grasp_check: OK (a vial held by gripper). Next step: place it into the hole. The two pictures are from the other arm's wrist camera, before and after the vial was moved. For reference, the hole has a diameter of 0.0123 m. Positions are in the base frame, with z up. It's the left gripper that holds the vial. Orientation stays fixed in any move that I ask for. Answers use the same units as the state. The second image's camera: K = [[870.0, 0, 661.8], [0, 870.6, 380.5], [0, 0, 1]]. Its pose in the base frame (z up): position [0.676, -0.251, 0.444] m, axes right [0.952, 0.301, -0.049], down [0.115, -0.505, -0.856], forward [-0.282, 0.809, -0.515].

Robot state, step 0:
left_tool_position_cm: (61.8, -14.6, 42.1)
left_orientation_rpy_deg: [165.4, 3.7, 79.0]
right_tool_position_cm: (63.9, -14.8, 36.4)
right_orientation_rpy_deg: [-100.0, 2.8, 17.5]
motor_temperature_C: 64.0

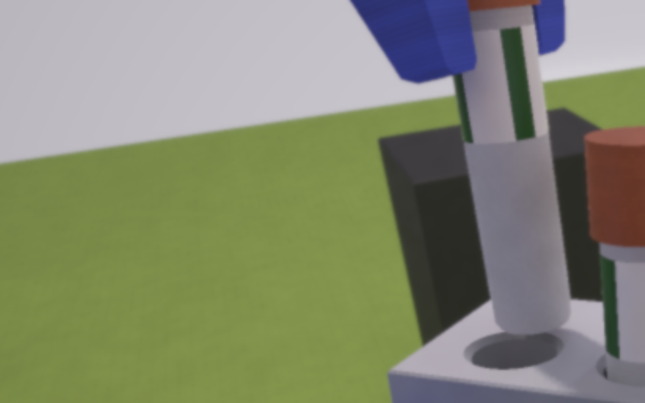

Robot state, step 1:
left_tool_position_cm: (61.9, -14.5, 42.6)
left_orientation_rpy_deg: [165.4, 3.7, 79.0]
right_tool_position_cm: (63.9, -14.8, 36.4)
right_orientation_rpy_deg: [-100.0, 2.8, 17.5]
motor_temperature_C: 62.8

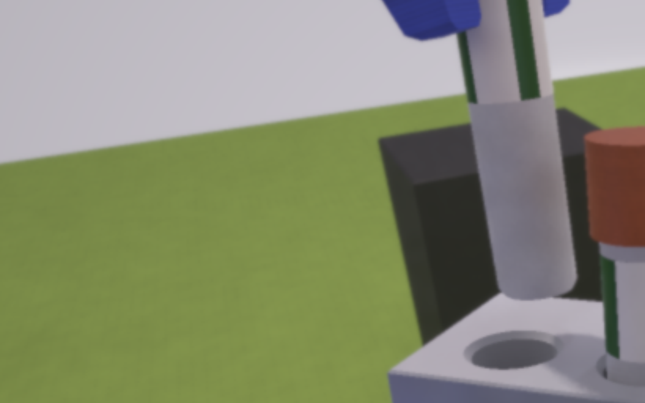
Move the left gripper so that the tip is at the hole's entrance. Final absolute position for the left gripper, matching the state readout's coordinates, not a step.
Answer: (61.7, -15.2, 42.0)

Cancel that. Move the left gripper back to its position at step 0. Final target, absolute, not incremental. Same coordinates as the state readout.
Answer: (61.8, -14.6, 42.1)
